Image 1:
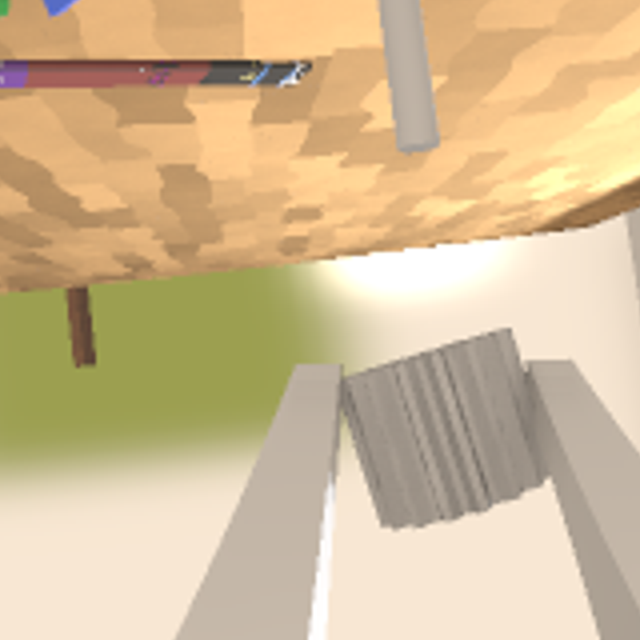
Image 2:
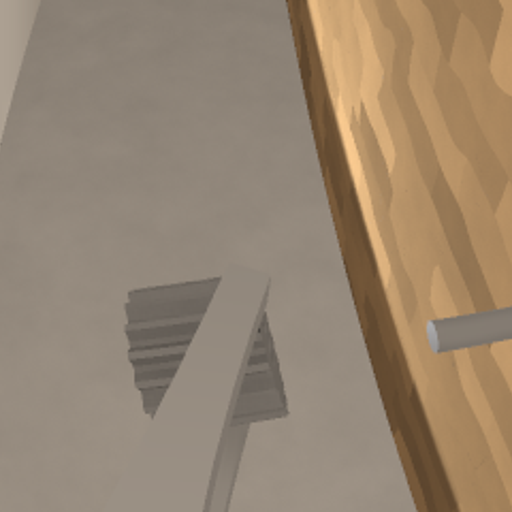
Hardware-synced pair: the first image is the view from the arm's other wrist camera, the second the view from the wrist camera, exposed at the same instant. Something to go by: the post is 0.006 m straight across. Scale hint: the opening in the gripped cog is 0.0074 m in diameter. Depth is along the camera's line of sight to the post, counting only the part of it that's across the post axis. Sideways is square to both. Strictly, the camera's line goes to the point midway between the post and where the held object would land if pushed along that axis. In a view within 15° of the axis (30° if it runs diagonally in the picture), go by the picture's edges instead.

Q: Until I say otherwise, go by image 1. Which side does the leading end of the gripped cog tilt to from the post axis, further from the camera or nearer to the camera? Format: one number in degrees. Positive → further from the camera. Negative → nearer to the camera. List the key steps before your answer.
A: If it were straight, the gripped cog would be seen about 92° from end-on
It's seen about 92° from end-on
Its tail end leans 92 - 92 = 0°
So: 0
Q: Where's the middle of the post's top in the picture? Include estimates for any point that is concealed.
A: (419, 148)
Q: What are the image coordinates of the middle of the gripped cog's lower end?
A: (422, 354)
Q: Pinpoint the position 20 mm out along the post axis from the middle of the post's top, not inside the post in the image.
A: (439, 294)
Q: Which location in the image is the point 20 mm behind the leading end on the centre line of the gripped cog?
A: (467, 495)
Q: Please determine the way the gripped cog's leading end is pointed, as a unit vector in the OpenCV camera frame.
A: [-0.30, -0.94, 0.16]
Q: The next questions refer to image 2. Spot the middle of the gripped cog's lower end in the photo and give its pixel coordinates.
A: (269, 344)
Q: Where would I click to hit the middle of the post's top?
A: (432, 337)
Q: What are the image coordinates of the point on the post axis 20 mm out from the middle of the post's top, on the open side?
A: (316, 352)
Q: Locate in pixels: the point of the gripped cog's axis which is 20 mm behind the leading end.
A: (149, 362)
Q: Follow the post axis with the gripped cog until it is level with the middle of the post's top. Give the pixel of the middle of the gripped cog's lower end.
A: (434, 324)
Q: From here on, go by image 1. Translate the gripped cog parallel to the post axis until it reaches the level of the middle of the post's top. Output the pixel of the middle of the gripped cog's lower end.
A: (394, 151)
